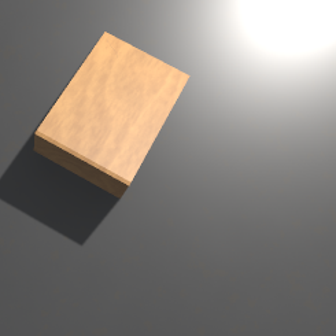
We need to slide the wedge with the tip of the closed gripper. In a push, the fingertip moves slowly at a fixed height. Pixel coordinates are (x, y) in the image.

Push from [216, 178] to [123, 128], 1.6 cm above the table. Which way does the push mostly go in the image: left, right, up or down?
left

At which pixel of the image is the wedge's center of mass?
[105, 123]

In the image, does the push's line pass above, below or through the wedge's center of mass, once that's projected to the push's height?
Through it

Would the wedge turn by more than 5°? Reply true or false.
false
